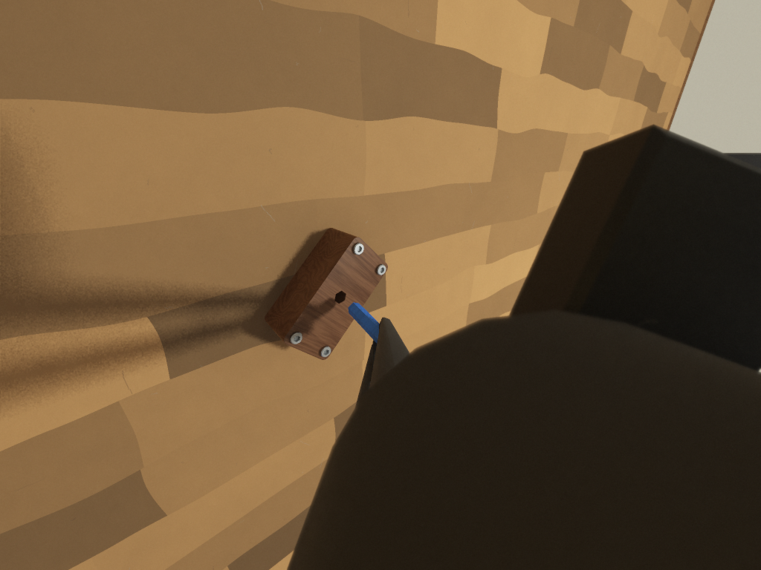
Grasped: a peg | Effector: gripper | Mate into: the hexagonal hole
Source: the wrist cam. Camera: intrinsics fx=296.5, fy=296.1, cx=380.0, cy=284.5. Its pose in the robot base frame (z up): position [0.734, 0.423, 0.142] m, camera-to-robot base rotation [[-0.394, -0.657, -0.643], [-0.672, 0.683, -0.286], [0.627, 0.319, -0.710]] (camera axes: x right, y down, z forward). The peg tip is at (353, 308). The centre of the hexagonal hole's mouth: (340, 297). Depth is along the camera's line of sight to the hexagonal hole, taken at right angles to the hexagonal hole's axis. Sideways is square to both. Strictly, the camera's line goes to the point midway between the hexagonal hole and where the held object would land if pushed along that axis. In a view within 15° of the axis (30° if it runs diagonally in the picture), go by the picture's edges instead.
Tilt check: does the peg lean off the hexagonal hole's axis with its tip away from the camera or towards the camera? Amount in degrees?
1° away

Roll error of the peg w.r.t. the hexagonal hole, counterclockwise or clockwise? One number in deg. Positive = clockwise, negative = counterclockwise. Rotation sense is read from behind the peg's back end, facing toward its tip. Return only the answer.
-22

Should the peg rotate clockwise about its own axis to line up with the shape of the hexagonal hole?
Yes

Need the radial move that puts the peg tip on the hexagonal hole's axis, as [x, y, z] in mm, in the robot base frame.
[0.6, -0.7, 0.0]

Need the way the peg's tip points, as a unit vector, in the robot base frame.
[0.02, -0.14, -0.99]

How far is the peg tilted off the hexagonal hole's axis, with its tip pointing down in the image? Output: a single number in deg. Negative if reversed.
-8

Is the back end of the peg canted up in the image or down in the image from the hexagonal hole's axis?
Down

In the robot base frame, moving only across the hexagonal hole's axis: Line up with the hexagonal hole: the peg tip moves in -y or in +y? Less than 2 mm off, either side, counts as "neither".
neither

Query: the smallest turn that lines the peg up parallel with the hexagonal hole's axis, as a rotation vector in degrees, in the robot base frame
[8, 1, 0]

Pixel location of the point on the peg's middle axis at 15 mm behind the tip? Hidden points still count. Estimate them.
(367, 322)

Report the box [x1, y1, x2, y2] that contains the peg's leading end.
[348, 302, 359, 313]

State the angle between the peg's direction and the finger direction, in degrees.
37

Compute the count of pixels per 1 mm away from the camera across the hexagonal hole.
1.4

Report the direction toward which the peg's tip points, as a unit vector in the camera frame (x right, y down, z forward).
[-0.53, -0.43, 0.73]

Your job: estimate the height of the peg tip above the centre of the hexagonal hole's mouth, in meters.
0.0139

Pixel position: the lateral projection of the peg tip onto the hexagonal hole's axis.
(354, 306)

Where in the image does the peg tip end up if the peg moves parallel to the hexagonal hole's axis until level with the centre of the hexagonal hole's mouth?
(340, 298)

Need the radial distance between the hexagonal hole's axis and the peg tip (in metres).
0.0009
